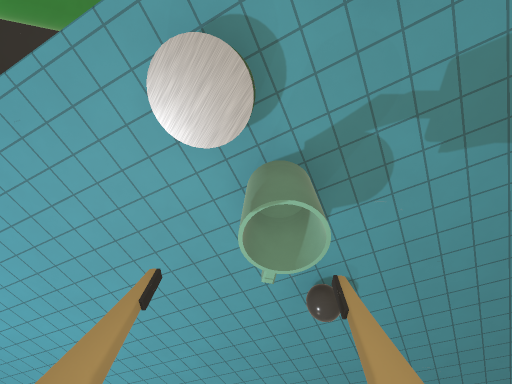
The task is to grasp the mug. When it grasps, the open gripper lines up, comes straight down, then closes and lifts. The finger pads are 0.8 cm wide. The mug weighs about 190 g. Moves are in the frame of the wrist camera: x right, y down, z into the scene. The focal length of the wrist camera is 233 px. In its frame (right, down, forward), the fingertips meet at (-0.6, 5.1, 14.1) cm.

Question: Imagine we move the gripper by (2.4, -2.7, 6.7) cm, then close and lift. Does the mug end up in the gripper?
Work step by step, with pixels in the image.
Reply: Open fingertips: (218, 216) and (334, 219)
Their height above the table: 5.8 cm
Way in: clear.
The fingers overlap it by 2.8 cm from their tips.
Width at the pads: 7.1 cm
Once gripped, the pads press on it head-on.
Weight: about 190 g
Center of mass: (279, 213), 0.8 cm horizontally from the middle of where it's gripped
The pads can hold that.
Answer: Yes

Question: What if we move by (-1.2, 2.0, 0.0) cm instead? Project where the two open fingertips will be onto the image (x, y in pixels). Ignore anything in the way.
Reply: (142, 305) and (312, 312)

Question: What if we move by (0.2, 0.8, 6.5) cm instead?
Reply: (193, 256) and (310, 260)
